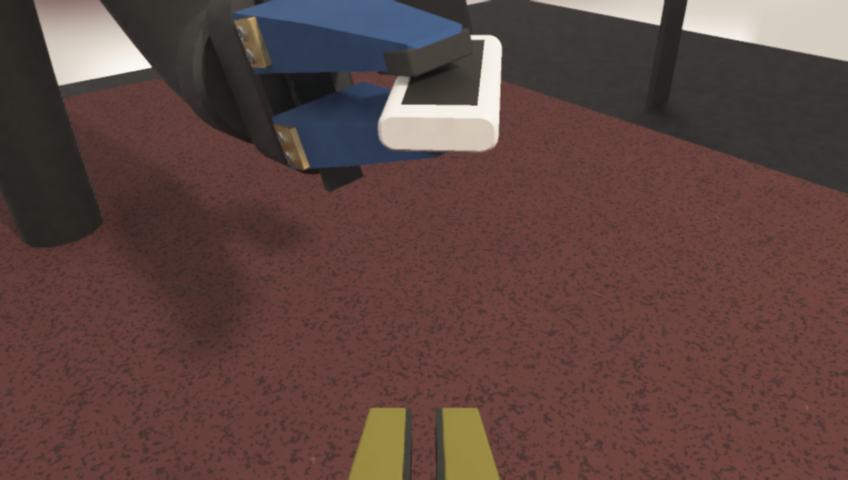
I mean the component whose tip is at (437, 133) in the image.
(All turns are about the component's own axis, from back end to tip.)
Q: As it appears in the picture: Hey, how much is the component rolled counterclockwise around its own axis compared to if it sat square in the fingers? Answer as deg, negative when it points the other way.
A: -13
